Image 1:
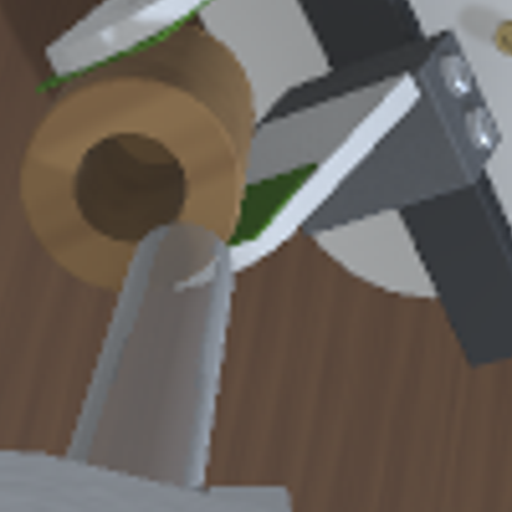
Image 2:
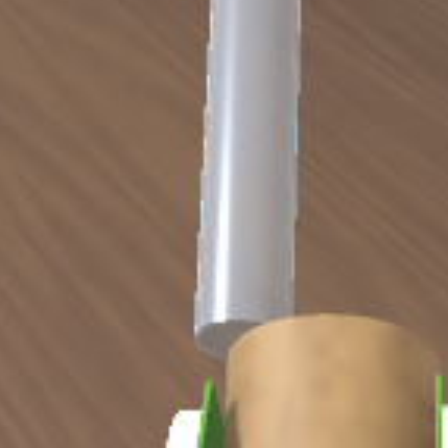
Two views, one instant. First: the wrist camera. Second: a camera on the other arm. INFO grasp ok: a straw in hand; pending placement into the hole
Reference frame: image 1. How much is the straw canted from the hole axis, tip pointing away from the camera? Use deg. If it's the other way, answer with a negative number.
0
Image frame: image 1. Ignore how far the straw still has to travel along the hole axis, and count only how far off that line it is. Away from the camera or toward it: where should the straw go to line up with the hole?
Toward it
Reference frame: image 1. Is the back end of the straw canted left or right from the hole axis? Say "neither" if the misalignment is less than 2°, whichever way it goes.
neither
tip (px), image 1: (182,271)
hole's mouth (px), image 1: (130,188)
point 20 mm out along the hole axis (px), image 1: (104,251)
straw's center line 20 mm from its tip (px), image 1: (164,345)
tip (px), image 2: (243,341)
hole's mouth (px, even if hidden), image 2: (334,360)
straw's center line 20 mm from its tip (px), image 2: (249,177)
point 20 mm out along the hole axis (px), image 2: (336,196)
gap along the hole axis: 1.8 mm
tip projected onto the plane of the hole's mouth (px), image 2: (242,357)
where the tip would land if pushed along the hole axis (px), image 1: (184,265)
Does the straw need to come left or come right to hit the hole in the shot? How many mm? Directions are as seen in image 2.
Right, 9.6 mm
